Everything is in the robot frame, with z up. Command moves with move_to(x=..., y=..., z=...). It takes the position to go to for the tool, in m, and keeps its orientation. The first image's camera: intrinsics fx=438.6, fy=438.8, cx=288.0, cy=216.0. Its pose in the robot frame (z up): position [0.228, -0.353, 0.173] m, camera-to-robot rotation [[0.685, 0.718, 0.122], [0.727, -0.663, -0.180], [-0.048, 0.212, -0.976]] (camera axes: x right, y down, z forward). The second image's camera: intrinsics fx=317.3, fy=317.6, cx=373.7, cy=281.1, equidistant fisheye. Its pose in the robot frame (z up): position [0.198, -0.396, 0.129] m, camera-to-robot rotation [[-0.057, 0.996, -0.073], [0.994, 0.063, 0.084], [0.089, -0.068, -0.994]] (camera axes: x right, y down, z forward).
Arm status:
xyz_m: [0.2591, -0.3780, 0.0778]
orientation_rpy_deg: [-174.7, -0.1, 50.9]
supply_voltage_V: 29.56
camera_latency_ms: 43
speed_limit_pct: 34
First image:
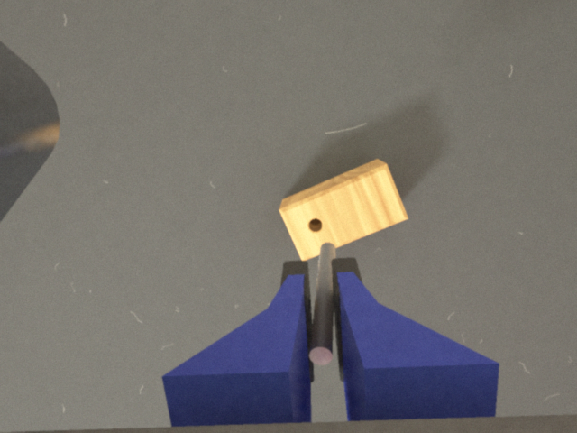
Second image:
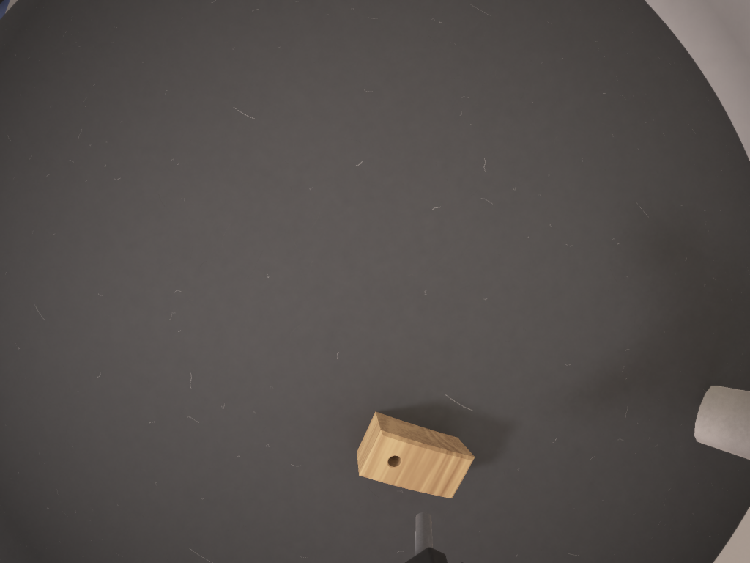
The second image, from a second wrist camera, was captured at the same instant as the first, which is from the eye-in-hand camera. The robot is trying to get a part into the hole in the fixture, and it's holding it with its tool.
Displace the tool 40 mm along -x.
move_to(x=0.2191, y=-0.3780, z=0.0778)
